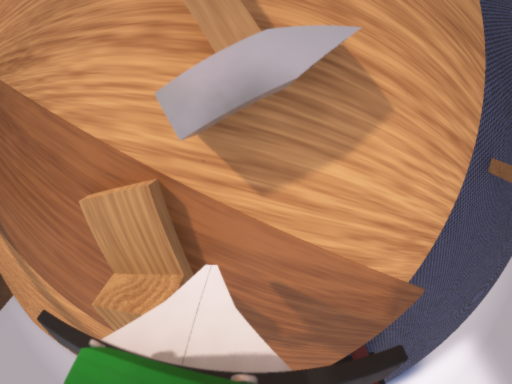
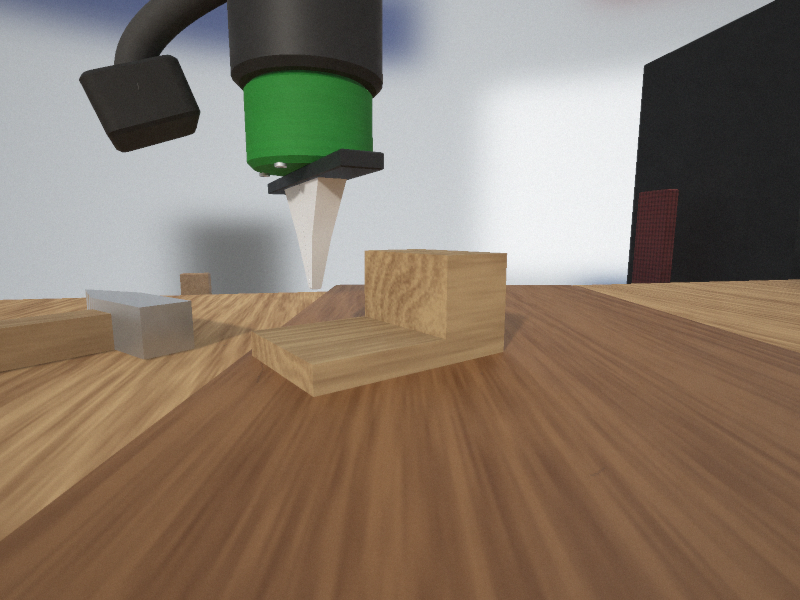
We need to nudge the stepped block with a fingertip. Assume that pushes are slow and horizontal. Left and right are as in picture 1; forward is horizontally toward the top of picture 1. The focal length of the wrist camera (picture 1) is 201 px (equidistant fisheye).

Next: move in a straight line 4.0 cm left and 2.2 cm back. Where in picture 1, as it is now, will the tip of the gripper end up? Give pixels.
(148, 289)

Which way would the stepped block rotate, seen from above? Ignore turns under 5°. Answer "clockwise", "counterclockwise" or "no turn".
clockwise
